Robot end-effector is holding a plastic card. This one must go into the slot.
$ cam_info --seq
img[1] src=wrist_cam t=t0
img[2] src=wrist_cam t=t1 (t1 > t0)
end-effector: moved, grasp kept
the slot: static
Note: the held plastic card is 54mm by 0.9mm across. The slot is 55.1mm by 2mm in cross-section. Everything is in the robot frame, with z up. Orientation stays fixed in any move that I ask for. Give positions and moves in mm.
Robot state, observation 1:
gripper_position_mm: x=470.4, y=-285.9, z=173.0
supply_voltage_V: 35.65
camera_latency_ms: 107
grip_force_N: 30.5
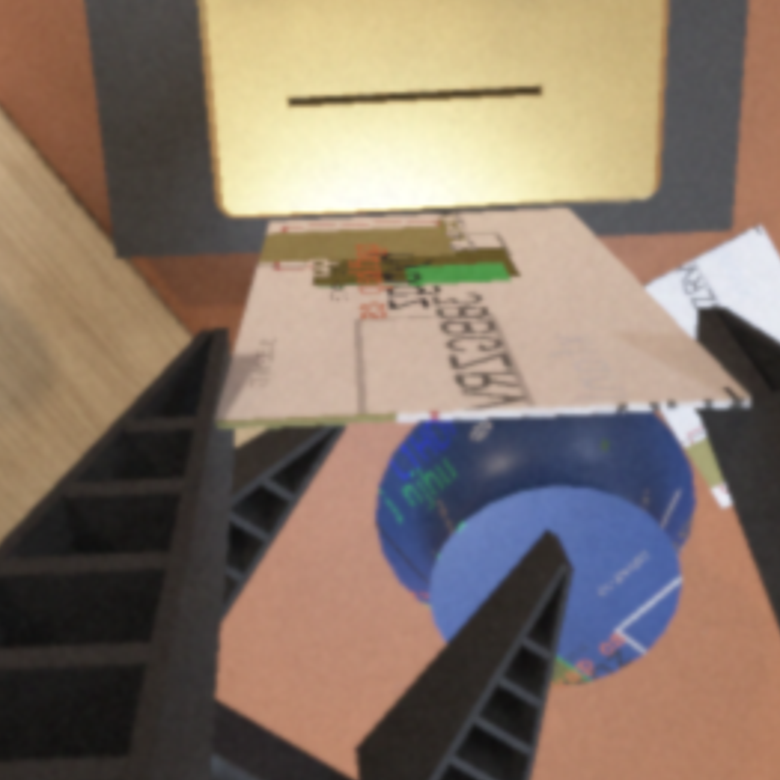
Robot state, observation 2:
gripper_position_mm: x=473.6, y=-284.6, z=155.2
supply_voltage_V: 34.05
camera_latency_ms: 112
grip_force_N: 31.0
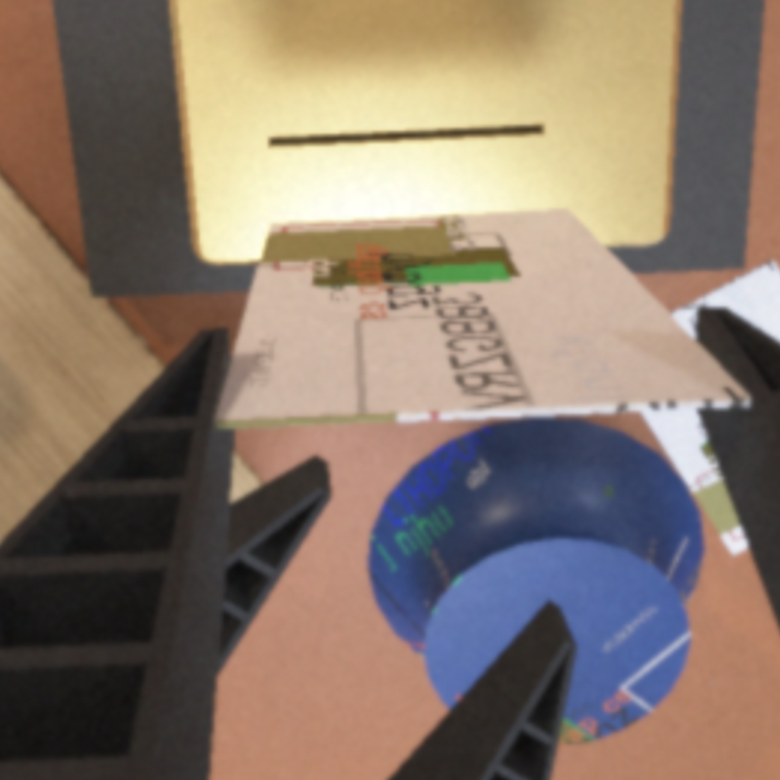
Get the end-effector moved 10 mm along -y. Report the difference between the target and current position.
x=0.0, y=-10.0, z=0.0
